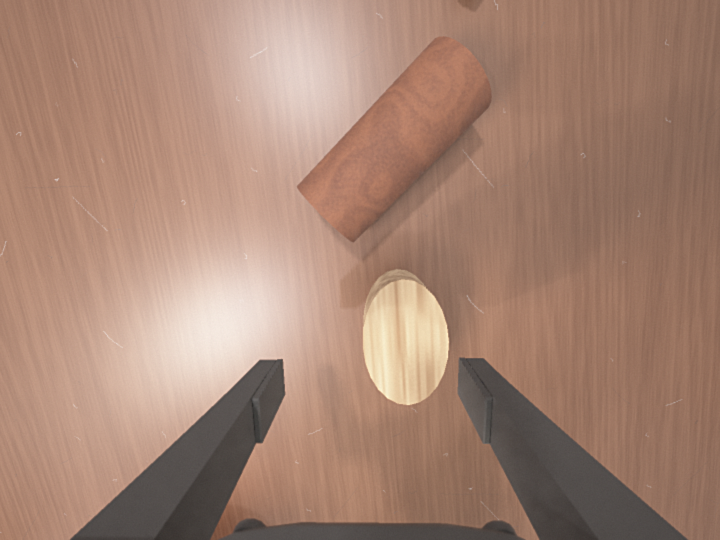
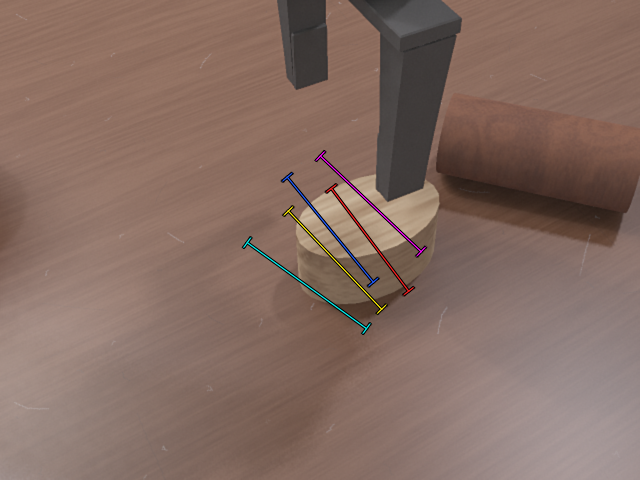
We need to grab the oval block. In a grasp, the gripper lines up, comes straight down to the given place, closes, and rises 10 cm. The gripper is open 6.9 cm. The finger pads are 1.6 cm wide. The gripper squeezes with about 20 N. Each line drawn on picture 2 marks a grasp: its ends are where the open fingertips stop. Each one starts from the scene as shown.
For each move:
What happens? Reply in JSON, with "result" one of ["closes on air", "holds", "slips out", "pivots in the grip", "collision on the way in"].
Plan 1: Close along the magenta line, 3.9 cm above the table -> {"result": "closes on air"}
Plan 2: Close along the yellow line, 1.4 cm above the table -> {"result": "holds"}
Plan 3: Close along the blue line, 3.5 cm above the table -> {"result": "closes on air"}
